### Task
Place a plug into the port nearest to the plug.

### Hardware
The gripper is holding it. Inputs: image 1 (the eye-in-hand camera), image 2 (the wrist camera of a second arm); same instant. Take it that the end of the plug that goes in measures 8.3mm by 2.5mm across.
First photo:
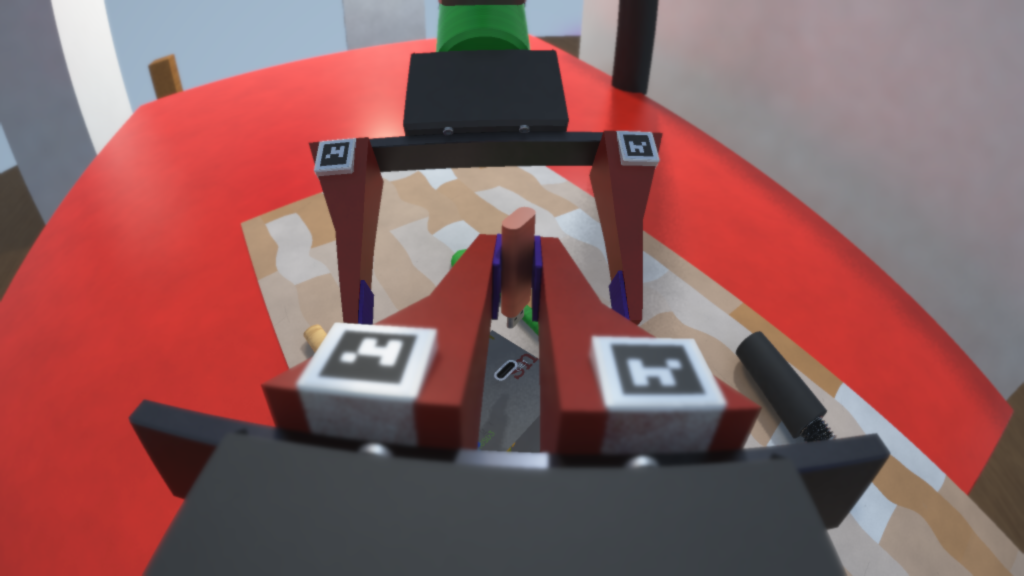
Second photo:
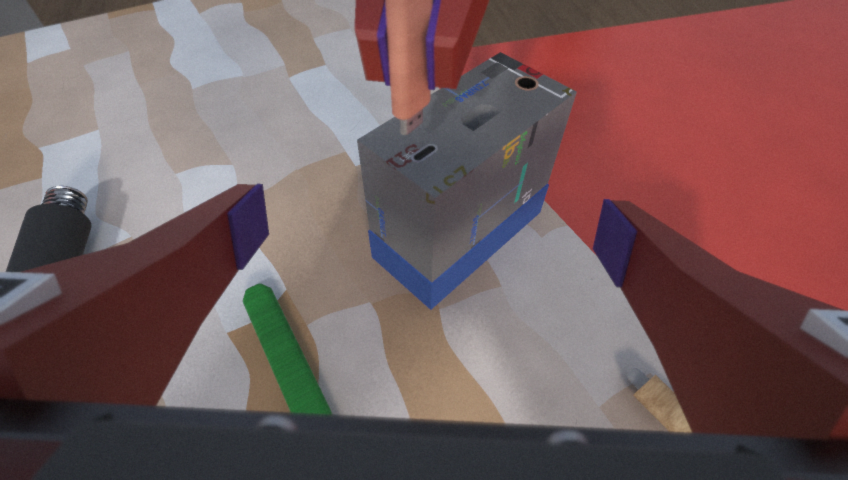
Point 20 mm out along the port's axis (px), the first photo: (506, 331)
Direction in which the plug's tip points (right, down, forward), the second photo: [-0.01, 0.58, 0.81]
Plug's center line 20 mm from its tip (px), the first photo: (517, 274)
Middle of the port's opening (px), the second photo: (424, 153)

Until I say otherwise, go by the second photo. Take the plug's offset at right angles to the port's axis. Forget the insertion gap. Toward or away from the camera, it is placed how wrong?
Too much toward the camera

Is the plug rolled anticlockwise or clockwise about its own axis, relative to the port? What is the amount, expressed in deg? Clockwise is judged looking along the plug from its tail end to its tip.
6° anticlockwise
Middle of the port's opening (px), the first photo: (505, 370)
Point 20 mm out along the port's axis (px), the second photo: (425, 100)
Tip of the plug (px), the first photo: (515, 321)

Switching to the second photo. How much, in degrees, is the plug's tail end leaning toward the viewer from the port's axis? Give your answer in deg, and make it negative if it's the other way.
1
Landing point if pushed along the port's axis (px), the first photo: (513, 352)
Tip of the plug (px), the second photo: (411, 127)

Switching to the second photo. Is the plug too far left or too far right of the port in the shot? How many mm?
Left, 3.7 mm

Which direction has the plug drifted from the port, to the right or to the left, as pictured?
It has drifted to the left.

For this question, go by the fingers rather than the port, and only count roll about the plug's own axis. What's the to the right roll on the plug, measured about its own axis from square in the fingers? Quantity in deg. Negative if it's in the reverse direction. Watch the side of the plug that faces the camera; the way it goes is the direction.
-31
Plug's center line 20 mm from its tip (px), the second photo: (410, 64)
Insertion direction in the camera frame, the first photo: [-0.02, 0.74, 0.67]
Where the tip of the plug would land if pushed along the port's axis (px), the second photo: (412, 169)

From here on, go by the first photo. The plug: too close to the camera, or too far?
Too far

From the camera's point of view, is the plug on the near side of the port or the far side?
The far side.

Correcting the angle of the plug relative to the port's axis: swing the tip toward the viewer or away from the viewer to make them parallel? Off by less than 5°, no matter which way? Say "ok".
ok

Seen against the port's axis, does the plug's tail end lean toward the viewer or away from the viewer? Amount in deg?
1° away
